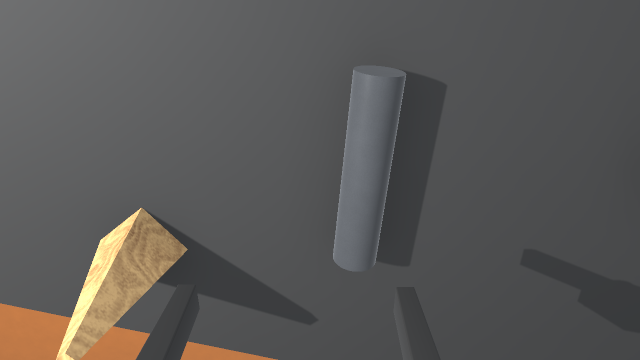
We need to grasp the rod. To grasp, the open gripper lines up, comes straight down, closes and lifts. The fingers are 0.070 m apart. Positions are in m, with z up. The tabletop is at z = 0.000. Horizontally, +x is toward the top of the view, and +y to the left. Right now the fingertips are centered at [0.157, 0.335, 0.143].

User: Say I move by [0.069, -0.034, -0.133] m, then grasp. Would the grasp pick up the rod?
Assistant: No.

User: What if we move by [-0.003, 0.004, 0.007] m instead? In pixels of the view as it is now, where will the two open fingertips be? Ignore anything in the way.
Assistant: [180, 319] and [384, 321]

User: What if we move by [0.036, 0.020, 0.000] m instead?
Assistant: [122, 210] and [340, 212]

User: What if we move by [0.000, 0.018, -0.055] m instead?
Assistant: [191, 217] and [340, 219]
